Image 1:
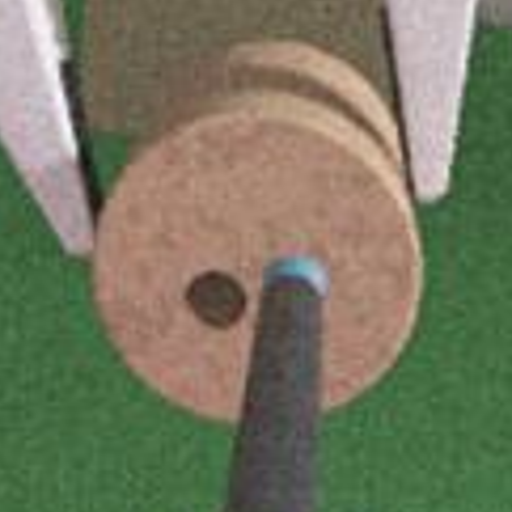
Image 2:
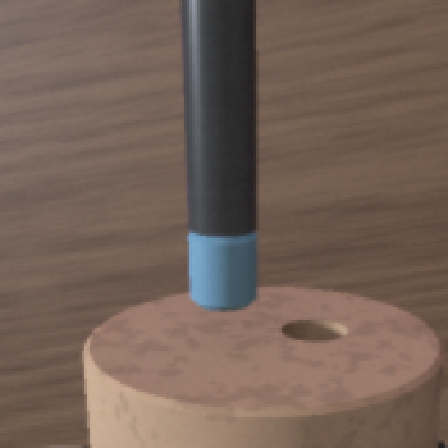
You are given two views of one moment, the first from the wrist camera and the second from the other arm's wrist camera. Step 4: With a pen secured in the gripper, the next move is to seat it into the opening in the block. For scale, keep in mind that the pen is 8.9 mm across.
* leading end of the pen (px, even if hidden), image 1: x=293, y=282
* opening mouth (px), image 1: x=215, y=301
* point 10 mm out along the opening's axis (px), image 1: x=209, y=324
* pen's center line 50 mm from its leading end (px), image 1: x=280, y=413
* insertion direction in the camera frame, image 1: [-0.03, -0.38, 0.93]
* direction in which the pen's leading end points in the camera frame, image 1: [-0.03, -0.35, 0.93]
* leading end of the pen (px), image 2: x=224, y=302
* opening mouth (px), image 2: x=314, y=330
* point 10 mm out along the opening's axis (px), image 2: x=315, y=260
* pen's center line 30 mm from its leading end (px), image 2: x=219, y=70
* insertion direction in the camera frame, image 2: [-0.02, 0.94, 0.35]
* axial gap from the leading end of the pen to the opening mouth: 4.7 mm
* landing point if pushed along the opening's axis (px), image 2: x=225, y=335
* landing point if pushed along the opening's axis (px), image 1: x=294, y=272
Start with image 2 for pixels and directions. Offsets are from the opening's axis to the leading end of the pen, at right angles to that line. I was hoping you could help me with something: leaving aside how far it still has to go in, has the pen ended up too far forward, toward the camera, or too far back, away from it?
forward
